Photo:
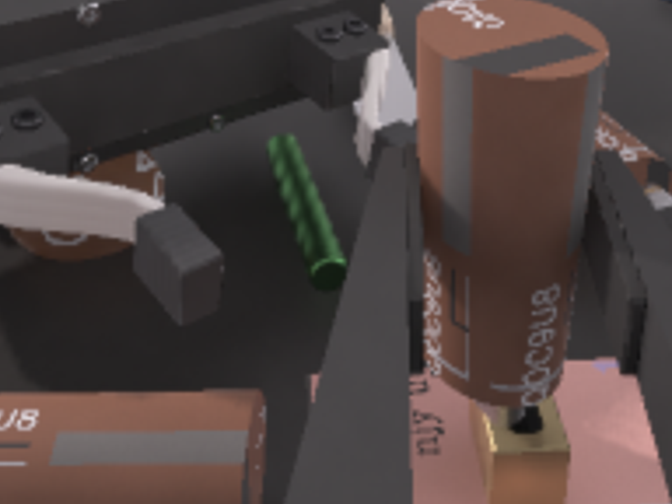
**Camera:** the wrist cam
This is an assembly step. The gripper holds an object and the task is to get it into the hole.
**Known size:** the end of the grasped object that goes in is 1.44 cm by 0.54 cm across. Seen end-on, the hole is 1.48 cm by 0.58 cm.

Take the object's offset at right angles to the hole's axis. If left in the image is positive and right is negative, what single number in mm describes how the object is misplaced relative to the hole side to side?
+5.0 mm
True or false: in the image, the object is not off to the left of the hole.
False
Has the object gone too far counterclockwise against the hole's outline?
Yes
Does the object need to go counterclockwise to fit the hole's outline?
No
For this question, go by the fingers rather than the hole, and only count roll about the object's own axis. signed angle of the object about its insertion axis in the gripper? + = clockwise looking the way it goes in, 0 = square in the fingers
-29°
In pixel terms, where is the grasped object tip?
[487, 396]
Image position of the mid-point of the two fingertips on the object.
[496, 175]
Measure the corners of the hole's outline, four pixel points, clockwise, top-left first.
[492, 369], [526, 367], [546, 433], [509, 435]
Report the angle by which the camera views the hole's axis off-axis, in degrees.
47 deg
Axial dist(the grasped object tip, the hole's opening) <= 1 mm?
yes
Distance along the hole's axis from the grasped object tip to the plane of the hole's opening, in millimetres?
0.1 mm
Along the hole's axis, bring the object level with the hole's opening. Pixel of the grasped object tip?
[487, 397]
